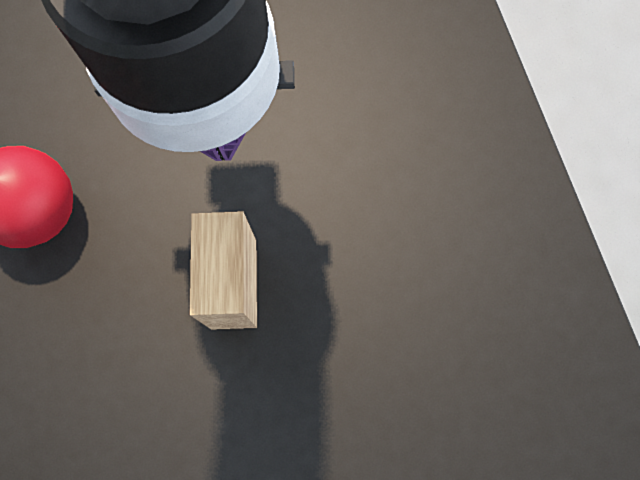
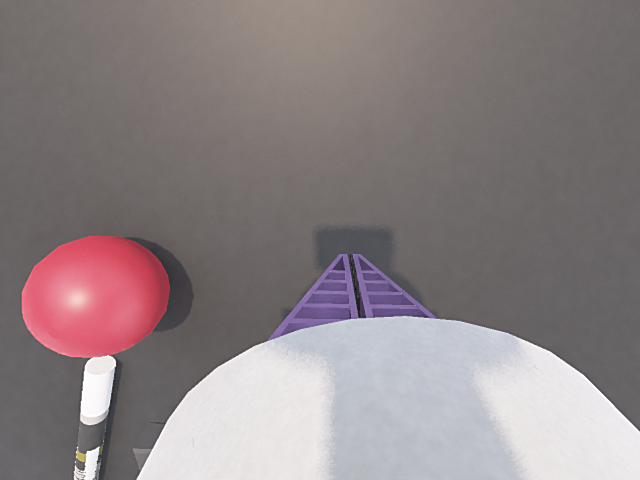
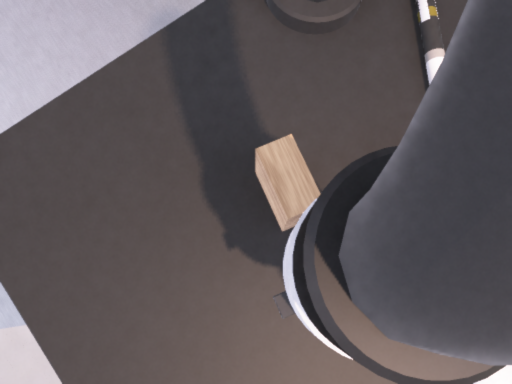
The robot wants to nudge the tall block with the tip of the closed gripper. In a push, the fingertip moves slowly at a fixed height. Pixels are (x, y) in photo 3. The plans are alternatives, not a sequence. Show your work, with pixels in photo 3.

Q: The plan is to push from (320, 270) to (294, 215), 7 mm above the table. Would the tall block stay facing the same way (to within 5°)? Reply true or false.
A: Center of mass: (286, 186)
The line of the push goes through the center of mass.
That leaves almost no lever to turn it.
Answer: true

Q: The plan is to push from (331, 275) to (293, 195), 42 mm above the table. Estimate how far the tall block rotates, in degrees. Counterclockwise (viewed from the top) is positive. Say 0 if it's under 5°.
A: Center of mass: (286, 186)
The line of the push goes through the center of mass.
That leaves almost no lever to turn it.
Answer: 0

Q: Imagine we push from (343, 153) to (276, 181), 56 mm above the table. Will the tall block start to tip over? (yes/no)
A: Center of mass: (286, 186)
The push is 56 mm up, and the edge of the base is 14 mm past the center of mass.
Tipping takes table friction over about 0.2, and most tables have more.
Answer: yes

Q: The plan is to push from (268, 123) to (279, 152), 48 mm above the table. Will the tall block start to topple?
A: Center of mass: (286, 186)
The push is 48 mm up, and the edge of the base is 27 mm past the center of mass.
Tipping takes table friction over about 0.6, and most tables have less.
Answer: No.
